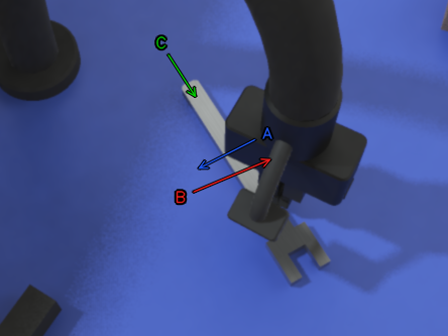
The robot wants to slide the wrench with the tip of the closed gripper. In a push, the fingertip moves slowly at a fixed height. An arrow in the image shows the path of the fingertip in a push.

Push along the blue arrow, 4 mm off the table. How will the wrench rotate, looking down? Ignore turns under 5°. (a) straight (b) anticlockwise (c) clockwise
b
